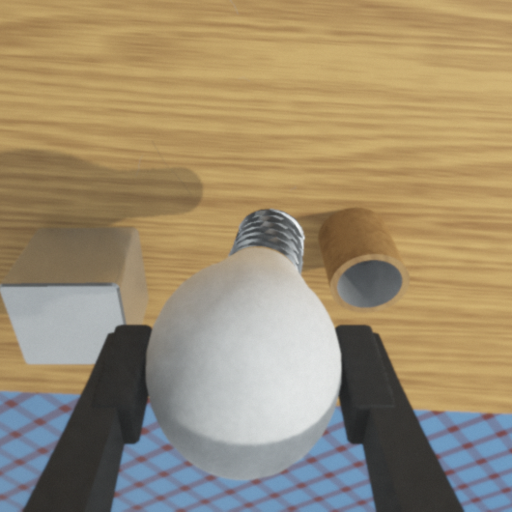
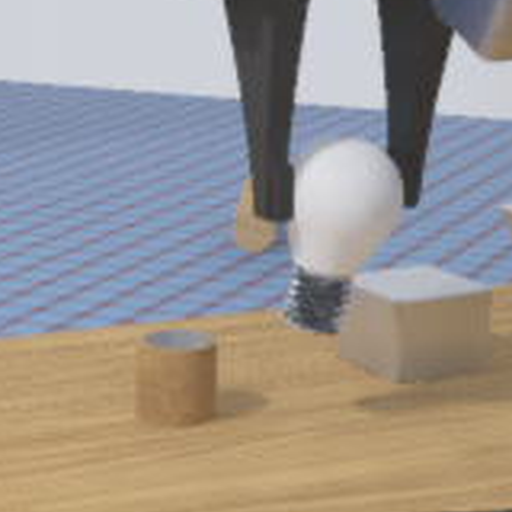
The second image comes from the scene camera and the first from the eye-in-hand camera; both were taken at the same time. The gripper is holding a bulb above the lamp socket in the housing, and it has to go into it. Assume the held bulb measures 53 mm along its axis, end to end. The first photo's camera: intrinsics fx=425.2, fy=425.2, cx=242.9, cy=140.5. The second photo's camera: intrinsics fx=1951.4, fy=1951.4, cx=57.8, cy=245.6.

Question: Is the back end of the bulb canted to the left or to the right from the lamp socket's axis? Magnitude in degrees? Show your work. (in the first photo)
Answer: Leading end at (271, 235)
50 mm back along its center line: (226, 432)
If it were straight, that would be at (291, 456)
The difference has a component of 54.7 px to the left
At about 6.74 px/mm, that's 54.7 / 6.74 = 8.1 mm
Its back end leans asin(8.1 / 50) = 9° that way, so its leading end points to the right
Final answer: 9° left
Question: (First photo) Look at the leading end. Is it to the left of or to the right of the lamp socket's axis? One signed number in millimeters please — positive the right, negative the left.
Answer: -22.4
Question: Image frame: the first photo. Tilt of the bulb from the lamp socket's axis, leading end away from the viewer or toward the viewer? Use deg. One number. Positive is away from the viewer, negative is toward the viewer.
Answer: 7
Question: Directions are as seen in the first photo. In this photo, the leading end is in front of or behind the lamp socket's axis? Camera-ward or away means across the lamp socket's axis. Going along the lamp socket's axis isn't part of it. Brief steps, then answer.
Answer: The first photo: leading end at (271, 235), lamp socket at (369, 284)
The second photo: leading end at (309, 327), lamp socket at (176, 339)
Let g be the gap along the axis, d the offset away from the first photo's camera, and s the offset to the right in the first photo
s ≈ -22.4 mm
In the first photo it looks -17.2 mm out along the axis: 0.74 g + 0.67 d + 0.08 s = -17.2
In the second photo it looks 36.2 mm across the axis (right is positive): -0.68 d - 0.73 s = 36.2
Solving: g = 5.6 mm, d = -29.2 mm
Final answer: In front
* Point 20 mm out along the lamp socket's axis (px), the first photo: (391, 345)
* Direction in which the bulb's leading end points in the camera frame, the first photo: [0.19, -0.37, 0.91]
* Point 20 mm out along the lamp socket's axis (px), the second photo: (177, 269)
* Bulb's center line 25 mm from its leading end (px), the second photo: (331, 239)
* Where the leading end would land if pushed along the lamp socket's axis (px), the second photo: (309, 346)
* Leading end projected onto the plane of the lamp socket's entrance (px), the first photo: (270, 222)
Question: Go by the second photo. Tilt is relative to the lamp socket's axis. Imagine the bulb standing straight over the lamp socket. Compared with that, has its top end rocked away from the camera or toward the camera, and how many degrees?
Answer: Away from the camera, 2 degrees.
